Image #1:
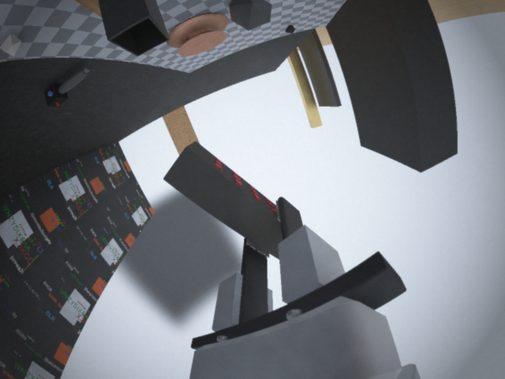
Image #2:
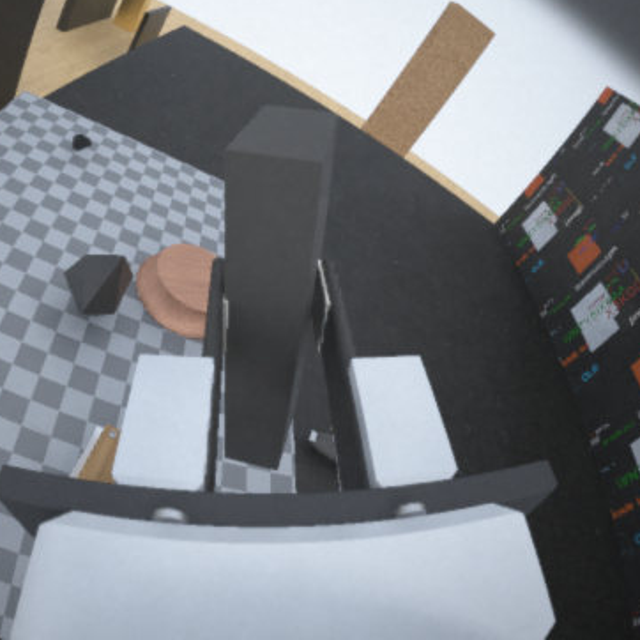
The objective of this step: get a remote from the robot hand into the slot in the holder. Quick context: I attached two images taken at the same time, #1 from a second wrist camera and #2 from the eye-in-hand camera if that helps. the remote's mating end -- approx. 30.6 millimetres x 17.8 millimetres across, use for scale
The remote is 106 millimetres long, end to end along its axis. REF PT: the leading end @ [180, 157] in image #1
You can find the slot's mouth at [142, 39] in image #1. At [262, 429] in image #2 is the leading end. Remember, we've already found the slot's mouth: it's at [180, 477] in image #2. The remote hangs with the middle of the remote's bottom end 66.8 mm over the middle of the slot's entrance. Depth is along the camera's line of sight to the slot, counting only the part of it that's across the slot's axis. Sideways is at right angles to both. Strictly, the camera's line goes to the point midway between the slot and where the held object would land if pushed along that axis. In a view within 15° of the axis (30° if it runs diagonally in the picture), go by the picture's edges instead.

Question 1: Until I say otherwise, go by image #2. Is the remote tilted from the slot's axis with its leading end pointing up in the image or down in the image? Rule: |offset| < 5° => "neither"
Down
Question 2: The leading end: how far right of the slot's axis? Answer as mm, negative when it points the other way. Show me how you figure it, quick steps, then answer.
Leading end at [262, 429], slot at [180, 477]
Gap along the axis ≈ 66.8 mm
Pushed straight in, it lands at [186, 483]
Its miss has a component of 6.2 px right
Scale that way ≈ 2.07 px/mm
Offset = 6.2 / 2.07 = 3.0 mm
=> +3.0
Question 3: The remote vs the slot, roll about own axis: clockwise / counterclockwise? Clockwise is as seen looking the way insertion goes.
Clockwise
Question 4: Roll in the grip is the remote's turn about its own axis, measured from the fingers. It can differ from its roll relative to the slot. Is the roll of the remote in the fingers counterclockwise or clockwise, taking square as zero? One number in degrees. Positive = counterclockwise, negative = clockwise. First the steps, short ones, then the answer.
Across its leading end, its midline runs from [239, 423] to [286, 434]
Square in the fingers, that would run from [238, 428] to [287, 429]
So it's rolled about 16° clockwise
=> -16
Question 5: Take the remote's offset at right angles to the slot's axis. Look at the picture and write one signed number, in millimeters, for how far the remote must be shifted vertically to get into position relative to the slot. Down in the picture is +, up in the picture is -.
-2.7 mm
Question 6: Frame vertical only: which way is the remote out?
Toward the bottom
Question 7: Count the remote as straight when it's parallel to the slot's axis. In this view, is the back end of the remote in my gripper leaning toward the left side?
Yes
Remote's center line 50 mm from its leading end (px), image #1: [255, 214]
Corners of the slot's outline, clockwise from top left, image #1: [111, 40], [148, 17], [168, 40], [138, 55]
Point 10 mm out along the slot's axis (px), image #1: [147, 54]
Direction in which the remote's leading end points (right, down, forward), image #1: [-0.74, -0.59, -0.31]
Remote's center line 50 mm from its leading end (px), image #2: [273, 327]
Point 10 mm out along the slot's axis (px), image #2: [189, 470]
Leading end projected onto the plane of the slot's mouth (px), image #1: [135, 41]
